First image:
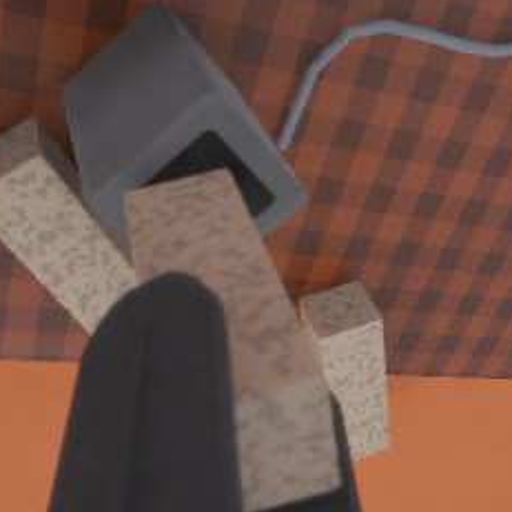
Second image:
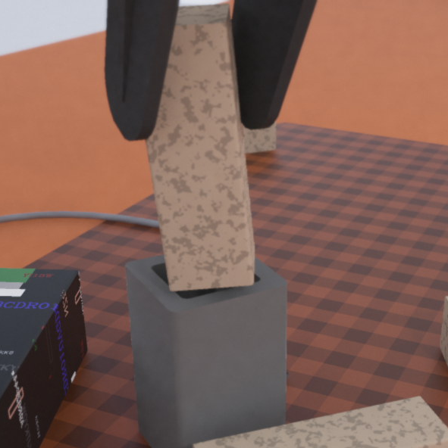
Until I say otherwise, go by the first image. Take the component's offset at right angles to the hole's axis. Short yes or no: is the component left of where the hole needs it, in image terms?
Yes
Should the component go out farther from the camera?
No
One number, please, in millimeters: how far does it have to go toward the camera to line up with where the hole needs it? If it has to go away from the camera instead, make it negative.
+2 mm
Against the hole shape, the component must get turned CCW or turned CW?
CCW
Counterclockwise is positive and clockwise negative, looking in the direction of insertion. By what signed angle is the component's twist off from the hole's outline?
-29°
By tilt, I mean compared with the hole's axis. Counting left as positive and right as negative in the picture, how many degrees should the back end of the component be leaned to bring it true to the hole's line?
-2°
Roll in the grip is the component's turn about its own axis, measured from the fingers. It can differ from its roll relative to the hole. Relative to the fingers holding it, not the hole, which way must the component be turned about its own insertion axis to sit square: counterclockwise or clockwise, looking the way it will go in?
Counterclockwise
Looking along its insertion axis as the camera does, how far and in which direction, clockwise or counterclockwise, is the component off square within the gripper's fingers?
It's 29° clockwise off square in the fingers.
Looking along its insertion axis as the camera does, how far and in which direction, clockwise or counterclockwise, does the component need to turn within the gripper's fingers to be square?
It needs to turn 29° counterclockwise in the fingers.
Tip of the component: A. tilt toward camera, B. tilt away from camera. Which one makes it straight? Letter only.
A
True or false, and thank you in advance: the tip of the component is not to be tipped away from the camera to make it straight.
True
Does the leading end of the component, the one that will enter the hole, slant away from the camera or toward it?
away
